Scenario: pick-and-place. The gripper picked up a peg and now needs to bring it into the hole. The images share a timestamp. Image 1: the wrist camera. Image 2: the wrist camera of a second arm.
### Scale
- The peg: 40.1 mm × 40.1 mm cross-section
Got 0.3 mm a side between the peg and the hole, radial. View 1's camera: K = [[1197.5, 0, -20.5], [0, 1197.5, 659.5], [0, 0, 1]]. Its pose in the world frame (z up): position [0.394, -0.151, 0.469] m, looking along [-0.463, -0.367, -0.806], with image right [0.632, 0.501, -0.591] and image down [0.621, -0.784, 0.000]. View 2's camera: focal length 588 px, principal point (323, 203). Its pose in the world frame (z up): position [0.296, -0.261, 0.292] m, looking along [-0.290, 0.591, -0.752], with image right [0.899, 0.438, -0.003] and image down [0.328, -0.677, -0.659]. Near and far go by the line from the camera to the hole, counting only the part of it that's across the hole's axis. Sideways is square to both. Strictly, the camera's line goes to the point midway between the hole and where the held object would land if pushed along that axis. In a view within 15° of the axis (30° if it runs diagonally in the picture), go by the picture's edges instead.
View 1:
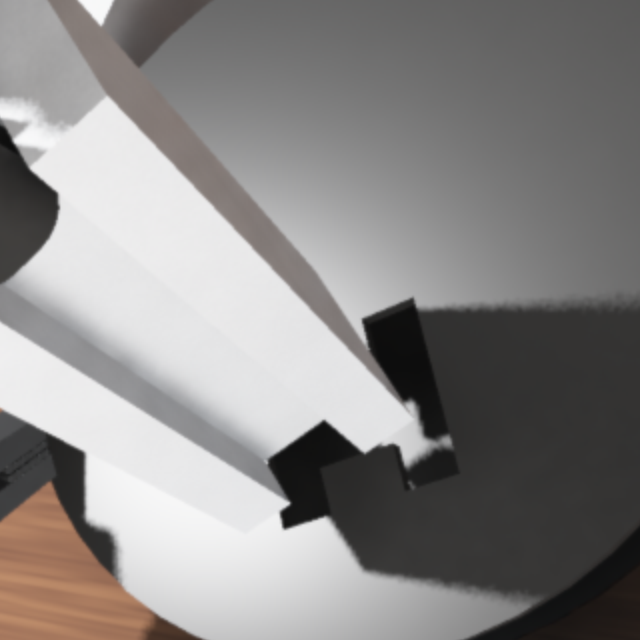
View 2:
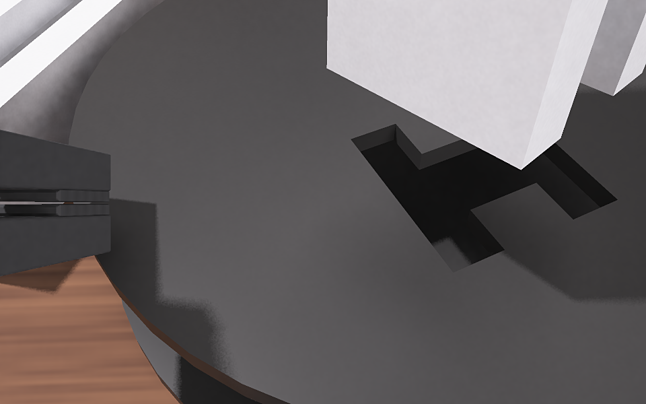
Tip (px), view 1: (280, 403)
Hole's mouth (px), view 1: (346, 417)
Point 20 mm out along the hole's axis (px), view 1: (313, 402)
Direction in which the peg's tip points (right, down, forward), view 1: [0.56, 0.11, 0.82]
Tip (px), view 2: (484, 70)
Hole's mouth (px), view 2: (477, 168)
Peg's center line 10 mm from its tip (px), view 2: (495, 17)
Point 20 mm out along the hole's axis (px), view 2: (498, 94)
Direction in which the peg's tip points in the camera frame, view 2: [-0.01, 0.74, 0.67]
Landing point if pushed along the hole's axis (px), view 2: (458, 174)
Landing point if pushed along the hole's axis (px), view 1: (326, 423)
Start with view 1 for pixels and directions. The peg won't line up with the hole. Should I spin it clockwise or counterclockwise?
Spin it 17.9° clockwise.
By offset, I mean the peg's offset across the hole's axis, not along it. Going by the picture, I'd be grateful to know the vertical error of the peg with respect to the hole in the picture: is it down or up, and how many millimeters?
Down, 3.0 mm
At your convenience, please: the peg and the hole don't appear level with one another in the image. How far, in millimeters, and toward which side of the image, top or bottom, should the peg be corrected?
Toward the top, 3.0 mm
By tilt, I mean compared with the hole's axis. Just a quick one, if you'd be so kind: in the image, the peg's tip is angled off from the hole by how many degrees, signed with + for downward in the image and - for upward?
+6.4°
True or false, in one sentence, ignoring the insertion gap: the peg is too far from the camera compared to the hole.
True, it is too far from the camera.
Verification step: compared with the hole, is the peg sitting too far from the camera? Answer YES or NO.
YES
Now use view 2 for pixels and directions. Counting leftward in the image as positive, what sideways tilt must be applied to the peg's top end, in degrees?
-1.5°
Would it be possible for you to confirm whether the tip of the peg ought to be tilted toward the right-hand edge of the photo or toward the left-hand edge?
It ought to be tilted toward the left-hand edge.
